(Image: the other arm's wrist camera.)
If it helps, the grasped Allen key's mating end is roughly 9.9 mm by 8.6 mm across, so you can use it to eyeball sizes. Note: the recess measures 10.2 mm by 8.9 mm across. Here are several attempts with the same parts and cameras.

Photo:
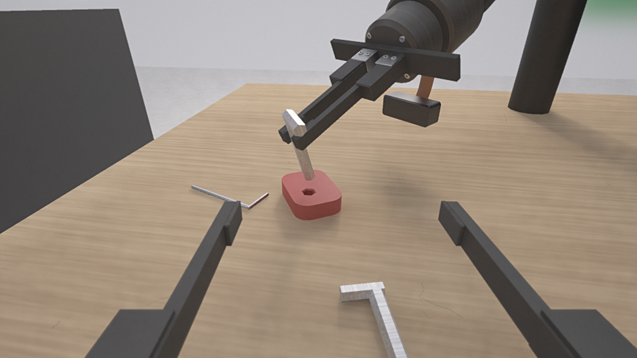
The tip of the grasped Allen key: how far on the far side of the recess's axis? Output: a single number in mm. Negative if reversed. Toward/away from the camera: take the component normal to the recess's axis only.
3.0

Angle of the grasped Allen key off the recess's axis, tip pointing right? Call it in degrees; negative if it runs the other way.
13
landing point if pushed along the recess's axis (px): (309, 190)
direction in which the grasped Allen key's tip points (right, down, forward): [0.22, 0.72, 0.65]
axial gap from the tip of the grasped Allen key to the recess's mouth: 12.4 mm

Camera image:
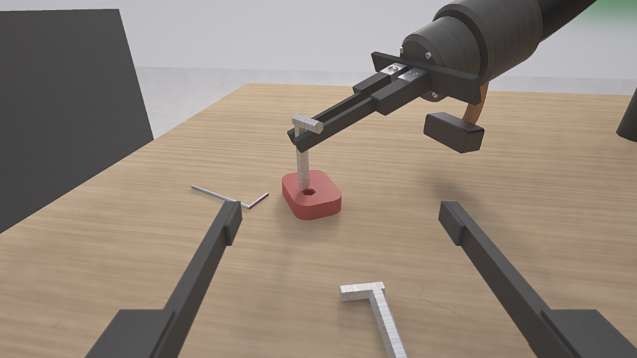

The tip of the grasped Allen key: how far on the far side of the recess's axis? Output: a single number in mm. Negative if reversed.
4.2

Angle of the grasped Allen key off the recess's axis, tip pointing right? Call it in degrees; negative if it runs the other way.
2
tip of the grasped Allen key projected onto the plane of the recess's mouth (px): (304, 189)
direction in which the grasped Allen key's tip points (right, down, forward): [0.03, 0.87, 0.50]
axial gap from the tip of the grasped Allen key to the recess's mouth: 2.6 mm

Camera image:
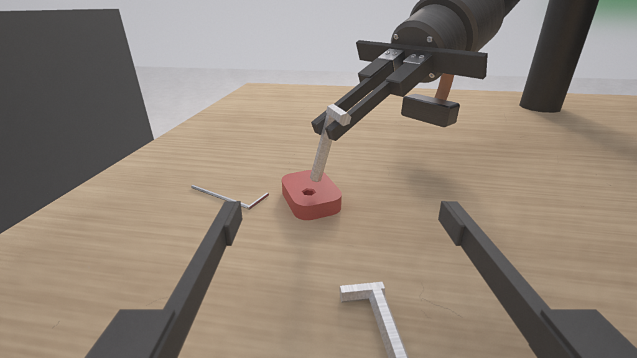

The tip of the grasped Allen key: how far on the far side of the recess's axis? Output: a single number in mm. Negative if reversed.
1.9

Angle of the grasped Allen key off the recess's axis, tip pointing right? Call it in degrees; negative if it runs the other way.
-15
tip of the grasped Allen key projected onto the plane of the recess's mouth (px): (315, 190)
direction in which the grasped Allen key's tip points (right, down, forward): [-0.25, 0.89, 0.38]
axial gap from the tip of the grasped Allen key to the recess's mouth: 10.4 mm

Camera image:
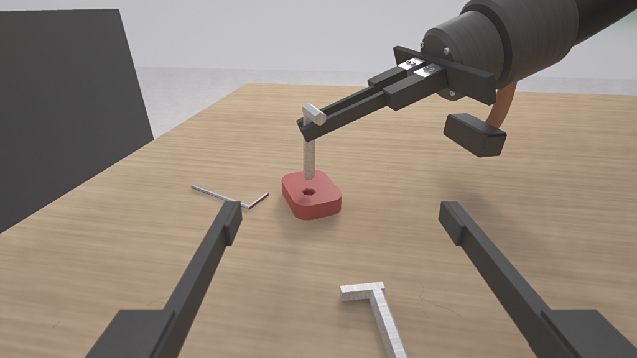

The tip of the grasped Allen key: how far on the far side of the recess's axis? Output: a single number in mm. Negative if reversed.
8.0

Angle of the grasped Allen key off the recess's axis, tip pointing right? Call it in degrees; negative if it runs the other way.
-2
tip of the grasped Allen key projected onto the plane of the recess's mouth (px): (309, 187)
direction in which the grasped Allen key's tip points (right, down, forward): [-0.02, 0.87, 0.49]
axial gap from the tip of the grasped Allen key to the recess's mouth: 9.4 mm

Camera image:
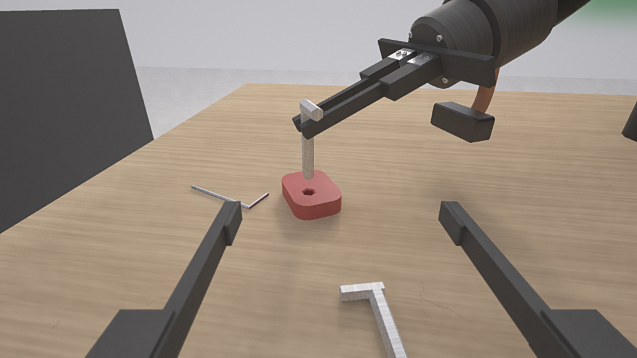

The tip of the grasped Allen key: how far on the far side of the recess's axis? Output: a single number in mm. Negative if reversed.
0.0

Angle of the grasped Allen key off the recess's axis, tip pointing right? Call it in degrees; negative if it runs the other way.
0
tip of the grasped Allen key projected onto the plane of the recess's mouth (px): (308, 191)
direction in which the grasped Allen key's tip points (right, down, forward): [0.00, 0.88, 0.48]
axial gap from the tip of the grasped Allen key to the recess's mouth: 14.5 mm

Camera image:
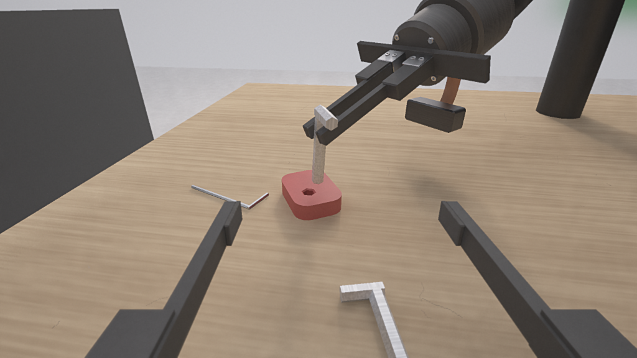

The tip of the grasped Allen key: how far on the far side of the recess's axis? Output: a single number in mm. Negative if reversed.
-2.0

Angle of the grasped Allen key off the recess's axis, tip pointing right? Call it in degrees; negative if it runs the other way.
-3
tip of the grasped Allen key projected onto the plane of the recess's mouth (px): (317, 193)
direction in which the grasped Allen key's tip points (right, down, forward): [-0.05, 0.85, 0.52]
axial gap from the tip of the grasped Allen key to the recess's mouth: 11.1 mm

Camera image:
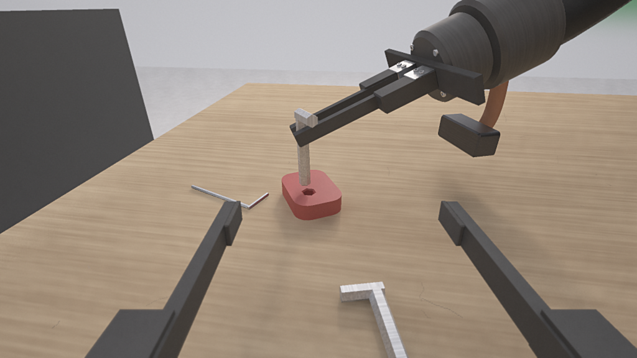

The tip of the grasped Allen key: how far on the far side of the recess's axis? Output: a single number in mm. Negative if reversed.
4.1

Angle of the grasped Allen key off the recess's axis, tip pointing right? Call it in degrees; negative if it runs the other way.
1
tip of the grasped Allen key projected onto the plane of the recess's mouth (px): (305, 189)
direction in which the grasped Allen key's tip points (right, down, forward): [0.03, 0.91, 0.41]
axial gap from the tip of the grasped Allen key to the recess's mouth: 5.5 mm

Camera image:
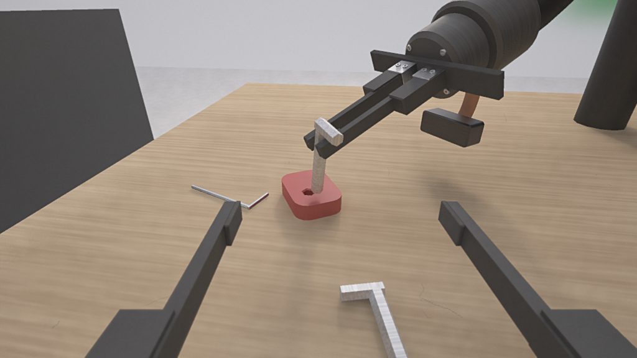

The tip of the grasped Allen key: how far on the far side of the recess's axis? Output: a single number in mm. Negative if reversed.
-6.5

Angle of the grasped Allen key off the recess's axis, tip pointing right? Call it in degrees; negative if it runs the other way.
-4
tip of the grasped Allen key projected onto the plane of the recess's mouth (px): (316, 195)
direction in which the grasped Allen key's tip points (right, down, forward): [-0.07, 0.80, 0.59]
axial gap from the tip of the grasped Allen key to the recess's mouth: 5.0 mm
